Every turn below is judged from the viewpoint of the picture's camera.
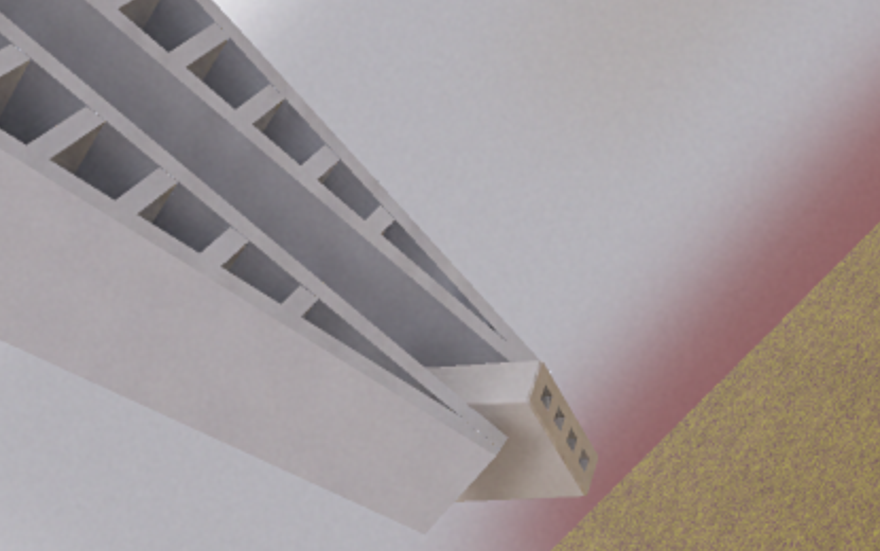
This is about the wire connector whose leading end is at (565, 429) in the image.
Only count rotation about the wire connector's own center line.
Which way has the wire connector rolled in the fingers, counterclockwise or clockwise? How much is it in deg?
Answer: 17.8° counterclockwise

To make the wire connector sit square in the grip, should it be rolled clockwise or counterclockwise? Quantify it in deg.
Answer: 17.8° clockwise
